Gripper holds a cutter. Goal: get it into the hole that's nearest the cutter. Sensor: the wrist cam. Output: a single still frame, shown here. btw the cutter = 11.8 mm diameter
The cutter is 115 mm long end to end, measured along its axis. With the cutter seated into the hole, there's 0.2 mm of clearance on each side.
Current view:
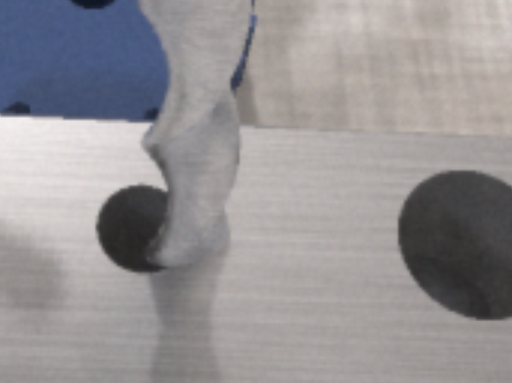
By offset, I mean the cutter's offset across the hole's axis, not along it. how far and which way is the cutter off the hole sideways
6 mm right
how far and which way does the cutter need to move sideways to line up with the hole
6 mm left
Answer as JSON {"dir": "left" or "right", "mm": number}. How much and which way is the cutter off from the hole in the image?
{"dir": "right", "mm": 6}
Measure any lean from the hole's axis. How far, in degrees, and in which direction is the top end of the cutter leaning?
5° to the left
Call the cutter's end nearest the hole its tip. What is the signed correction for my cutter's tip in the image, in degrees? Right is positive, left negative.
-5°
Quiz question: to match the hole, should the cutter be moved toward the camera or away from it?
Away from it
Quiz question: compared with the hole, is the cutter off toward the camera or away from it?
Toward it
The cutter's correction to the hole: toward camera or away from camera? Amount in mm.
Away from camera, 1 mm.
